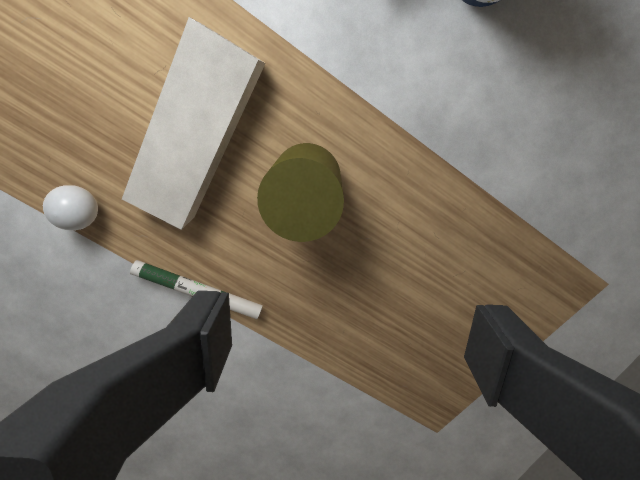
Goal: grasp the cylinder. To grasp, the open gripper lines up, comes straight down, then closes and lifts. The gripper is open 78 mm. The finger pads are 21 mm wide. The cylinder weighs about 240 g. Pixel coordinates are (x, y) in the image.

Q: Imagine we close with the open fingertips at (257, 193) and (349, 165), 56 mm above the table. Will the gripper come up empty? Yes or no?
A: No
